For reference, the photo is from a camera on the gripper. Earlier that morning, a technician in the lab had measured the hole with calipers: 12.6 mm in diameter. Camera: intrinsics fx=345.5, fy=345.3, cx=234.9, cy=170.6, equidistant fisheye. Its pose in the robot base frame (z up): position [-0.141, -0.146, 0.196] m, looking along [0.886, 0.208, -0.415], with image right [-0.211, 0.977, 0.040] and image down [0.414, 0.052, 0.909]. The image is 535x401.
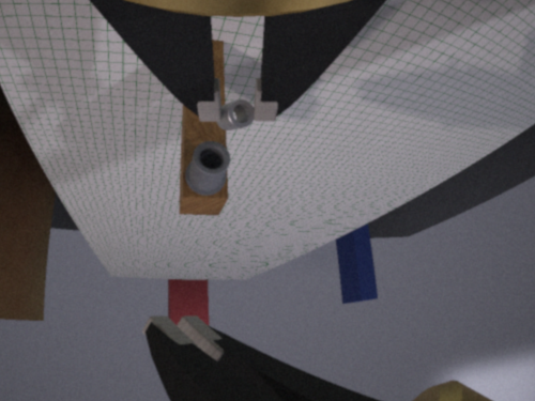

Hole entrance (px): [212, 157]
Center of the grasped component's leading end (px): [228, 117]
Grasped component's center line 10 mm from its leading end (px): [236, 115]
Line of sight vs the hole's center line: 28°
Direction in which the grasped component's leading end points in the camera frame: [-0.37, -0.04, 0.93]
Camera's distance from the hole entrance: 18.1 cm
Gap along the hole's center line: 28.6 mm
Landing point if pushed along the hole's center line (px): [217, 146]
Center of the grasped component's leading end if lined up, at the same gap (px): [221, 128]
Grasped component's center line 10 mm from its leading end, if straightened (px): [232, 104]
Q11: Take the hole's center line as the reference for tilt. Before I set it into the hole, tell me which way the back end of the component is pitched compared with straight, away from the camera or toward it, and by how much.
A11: Toward the camera by 22°
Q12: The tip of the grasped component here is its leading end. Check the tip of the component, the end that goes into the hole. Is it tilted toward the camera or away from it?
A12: Away from it
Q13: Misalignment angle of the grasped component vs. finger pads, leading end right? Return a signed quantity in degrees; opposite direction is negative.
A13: -22
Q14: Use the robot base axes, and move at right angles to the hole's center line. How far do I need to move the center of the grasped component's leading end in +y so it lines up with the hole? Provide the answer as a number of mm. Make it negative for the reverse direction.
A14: -3.2
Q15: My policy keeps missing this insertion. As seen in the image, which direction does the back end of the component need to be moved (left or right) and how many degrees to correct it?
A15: Left, 17 degrees
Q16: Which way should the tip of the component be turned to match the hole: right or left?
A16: Right
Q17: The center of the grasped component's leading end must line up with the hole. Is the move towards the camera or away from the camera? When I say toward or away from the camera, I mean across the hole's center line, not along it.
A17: Towards
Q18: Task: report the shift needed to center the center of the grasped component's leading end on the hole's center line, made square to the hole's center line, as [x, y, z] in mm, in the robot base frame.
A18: [0.0, -3.2, 6.4]
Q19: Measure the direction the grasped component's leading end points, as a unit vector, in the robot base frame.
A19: [0.88, -0.17, -0.44]
